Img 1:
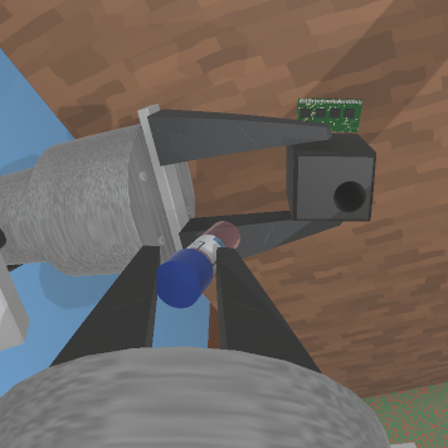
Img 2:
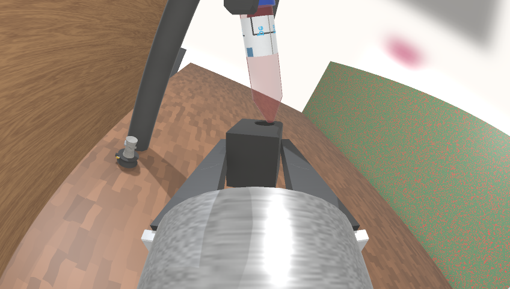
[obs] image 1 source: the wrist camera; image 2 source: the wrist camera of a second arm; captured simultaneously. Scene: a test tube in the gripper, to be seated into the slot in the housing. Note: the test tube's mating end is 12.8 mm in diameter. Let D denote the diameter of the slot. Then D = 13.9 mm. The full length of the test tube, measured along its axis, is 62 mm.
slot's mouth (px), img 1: (349, 197)
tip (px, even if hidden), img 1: (232, 228)
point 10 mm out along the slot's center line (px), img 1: (354, 205)
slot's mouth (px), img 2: (264, 123)
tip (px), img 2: (270, 121)
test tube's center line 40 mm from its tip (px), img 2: (258, 30)
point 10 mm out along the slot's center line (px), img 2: (265, 108)
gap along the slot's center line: 13 mm
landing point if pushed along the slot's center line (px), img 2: (268, 149)
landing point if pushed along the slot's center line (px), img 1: (233, 216)
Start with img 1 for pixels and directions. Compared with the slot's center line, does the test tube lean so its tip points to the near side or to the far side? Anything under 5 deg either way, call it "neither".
far side
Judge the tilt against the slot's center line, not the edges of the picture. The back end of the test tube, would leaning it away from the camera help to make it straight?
Yes
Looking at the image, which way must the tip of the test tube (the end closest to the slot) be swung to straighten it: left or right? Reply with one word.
left
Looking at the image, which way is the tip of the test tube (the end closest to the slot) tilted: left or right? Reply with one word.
right
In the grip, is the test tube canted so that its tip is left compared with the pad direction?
no
